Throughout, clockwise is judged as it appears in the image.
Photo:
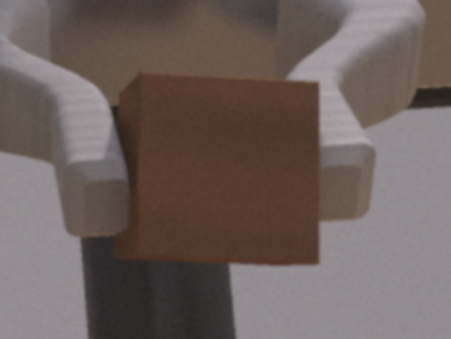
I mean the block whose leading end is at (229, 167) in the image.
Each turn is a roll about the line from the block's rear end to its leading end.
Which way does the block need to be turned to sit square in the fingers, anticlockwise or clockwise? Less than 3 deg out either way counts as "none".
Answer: Anticlockwise
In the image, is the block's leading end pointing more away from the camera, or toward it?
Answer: Toward
